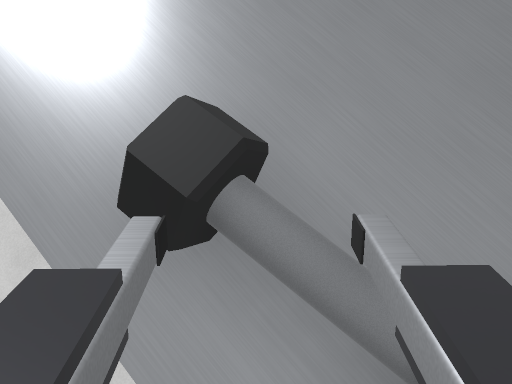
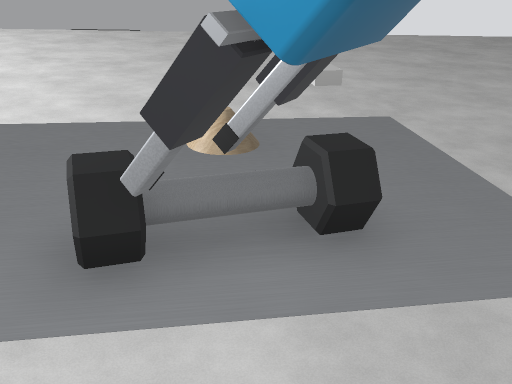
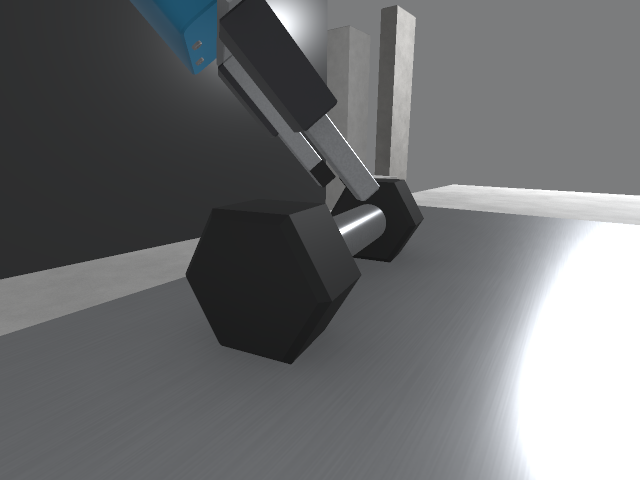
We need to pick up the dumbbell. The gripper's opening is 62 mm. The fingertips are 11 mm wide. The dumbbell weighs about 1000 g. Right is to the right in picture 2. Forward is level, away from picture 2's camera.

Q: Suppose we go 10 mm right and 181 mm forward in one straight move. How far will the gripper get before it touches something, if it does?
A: All the way
